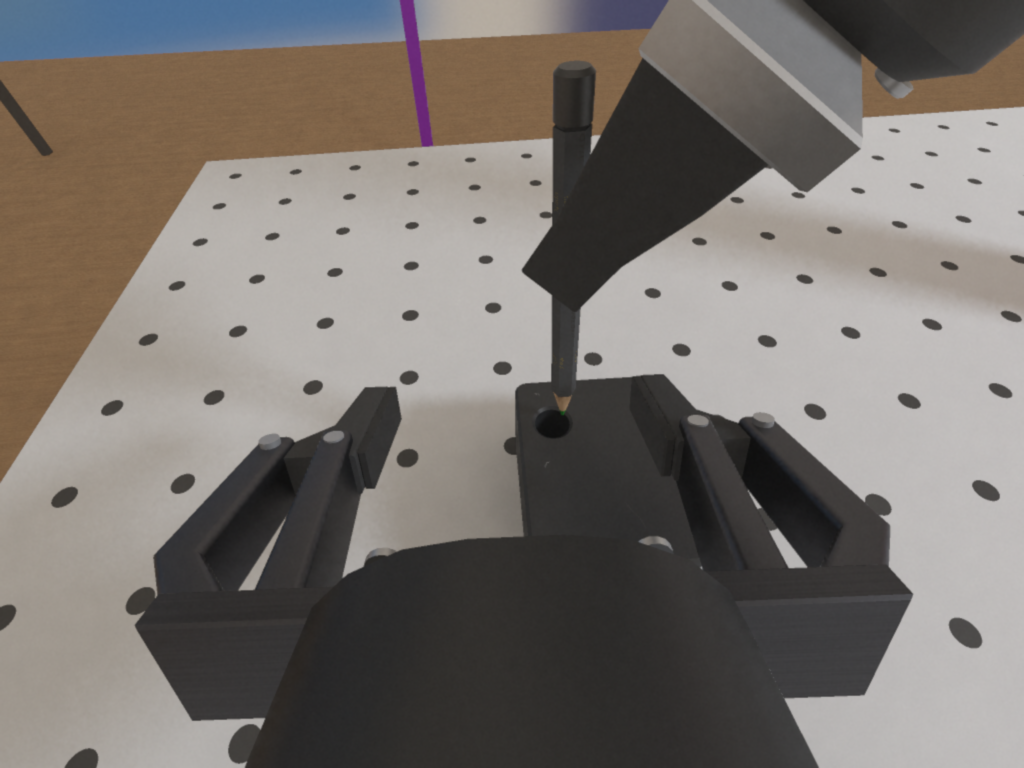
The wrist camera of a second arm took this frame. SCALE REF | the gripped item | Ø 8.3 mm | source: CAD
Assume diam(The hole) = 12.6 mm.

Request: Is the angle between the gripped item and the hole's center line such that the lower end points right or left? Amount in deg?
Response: Right, 3 deg

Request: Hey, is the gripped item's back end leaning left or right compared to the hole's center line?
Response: Left

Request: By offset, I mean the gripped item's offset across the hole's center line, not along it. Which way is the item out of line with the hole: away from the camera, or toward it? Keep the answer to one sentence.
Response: It is out of line away from the camera.

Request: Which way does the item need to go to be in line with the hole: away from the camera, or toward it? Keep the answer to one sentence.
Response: It needs to go toward the camera.

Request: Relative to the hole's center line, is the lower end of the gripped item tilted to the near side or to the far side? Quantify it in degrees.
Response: Near side, 2 deg

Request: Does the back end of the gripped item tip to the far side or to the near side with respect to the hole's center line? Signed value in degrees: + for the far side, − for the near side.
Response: 2
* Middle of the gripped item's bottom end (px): [562, 414]
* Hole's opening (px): [552, 421]
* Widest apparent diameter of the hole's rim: 35 px
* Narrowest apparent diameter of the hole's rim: 28 px
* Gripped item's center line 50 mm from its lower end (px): [566, 301]
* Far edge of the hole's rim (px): [553, 408]
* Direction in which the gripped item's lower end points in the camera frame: [0.06, 0.67, 0.74]
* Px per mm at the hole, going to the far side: 2.3
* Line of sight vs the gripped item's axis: 39 deg
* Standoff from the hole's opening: 0.0025 m
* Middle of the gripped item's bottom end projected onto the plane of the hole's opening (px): [562, 418]
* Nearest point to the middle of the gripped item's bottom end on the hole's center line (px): [552, 417]
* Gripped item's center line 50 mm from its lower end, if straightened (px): [575, 305]
